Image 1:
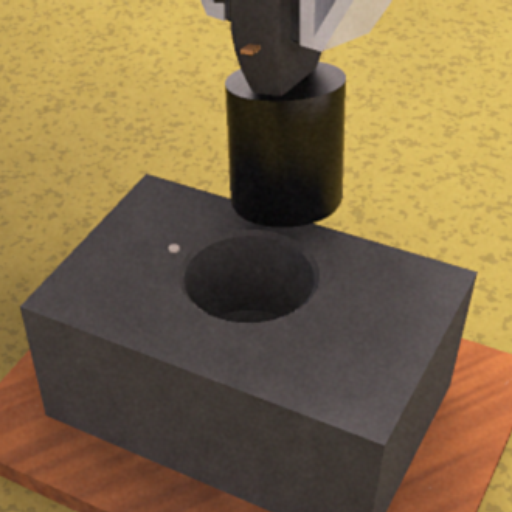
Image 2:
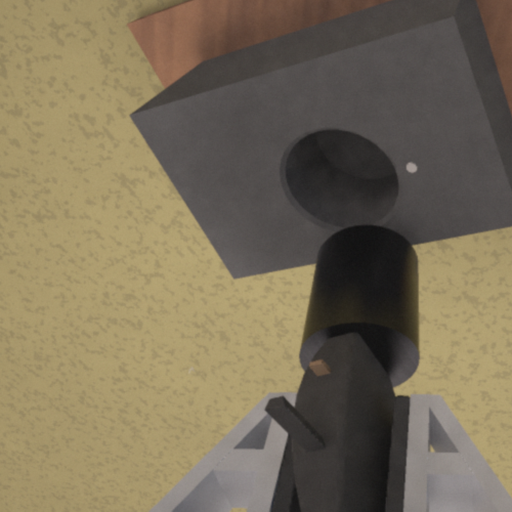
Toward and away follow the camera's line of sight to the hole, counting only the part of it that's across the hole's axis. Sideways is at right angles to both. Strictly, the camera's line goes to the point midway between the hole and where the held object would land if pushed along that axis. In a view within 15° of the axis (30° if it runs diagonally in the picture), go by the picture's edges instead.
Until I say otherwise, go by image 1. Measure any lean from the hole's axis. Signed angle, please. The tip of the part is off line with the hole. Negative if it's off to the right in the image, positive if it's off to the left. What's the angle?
-2°

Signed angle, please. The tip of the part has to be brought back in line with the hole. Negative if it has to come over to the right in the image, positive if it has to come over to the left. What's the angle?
2°

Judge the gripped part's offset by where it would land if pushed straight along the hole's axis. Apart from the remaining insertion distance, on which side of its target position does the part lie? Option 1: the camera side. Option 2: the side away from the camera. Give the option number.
2

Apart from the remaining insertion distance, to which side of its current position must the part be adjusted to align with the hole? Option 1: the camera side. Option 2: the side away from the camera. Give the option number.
1

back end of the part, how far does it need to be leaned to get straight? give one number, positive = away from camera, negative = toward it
-11°

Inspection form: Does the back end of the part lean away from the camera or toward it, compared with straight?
The back end leans 11° away from the camera.

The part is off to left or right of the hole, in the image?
Right

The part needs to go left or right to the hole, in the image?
Left

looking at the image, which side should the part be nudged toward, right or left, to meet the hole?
left
